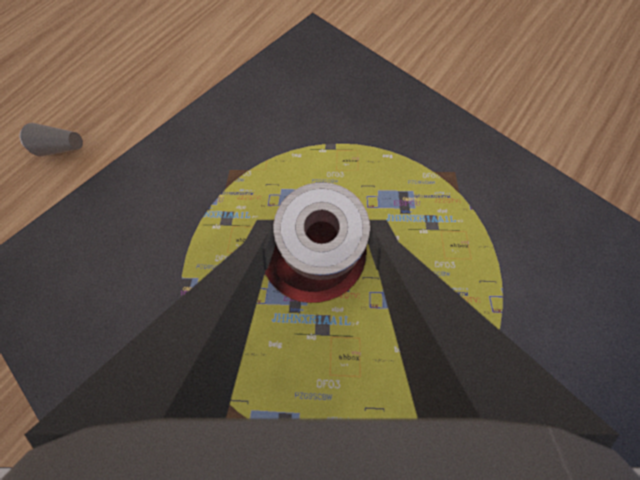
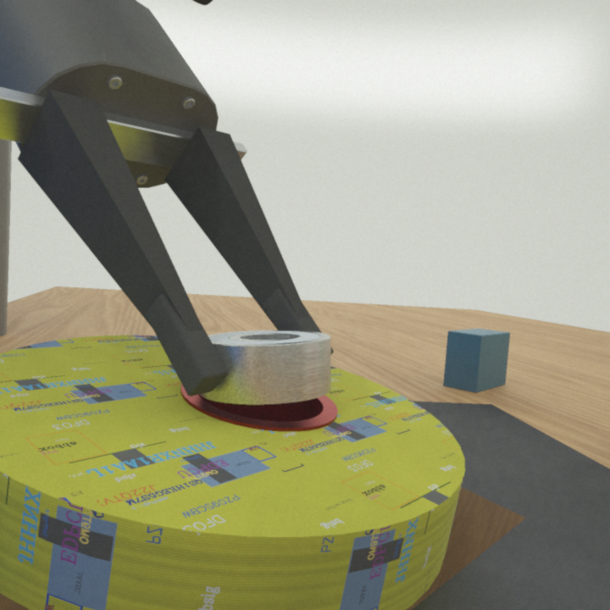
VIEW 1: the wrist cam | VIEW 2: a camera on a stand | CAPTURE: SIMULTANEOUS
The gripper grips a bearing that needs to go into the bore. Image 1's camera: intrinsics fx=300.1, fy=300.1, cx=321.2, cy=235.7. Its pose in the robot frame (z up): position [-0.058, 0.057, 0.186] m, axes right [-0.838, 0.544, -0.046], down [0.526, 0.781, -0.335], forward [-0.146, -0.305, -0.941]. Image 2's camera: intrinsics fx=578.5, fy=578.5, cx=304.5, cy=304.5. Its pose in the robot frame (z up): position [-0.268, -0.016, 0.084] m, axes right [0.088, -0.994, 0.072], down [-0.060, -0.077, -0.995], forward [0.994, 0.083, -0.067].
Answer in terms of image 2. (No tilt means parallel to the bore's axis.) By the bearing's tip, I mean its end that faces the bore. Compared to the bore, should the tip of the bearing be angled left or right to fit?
Left.
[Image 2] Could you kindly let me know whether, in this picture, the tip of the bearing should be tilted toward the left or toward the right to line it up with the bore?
The tip should be tilted toward the left.
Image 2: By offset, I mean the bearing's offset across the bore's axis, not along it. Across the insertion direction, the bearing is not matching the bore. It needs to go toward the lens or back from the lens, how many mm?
Back from the lens, 6.6 mm.
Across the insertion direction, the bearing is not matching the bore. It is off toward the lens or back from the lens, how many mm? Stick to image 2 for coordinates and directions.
Toward the lens, 6.6 mm.
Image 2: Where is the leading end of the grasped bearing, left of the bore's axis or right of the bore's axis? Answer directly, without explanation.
Right
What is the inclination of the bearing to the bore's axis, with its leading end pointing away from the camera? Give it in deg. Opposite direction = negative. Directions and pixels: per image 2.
-6
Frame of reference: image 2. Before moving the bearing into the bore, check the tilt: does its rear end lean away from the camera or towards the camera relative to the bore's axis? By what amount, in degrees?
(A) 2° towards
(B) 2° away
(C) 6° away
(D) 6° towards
C
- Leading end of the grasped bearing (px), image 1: [321, 236]
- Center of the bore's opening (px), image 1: [313, 250]
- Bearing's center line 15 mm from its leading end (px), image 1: [321, 228]
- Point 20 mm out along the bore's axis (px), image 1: [310, 231]
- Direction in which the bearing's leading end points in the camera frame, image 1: [0.00, 0.27, 0.96]
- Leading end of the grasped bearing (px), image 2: [265, 389]
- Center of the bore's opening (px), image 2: [260, 396]
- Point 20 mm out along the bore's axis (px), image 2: [270, 340]
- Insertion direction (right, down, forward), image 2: [-0.18, 0.97, 0.16]
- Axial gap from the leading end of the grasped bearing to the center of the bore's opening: 4.9 mm
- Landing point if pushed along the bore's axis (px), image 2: [263, 403]
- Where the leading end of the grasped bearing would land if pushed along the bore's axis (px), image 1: [322, 241]
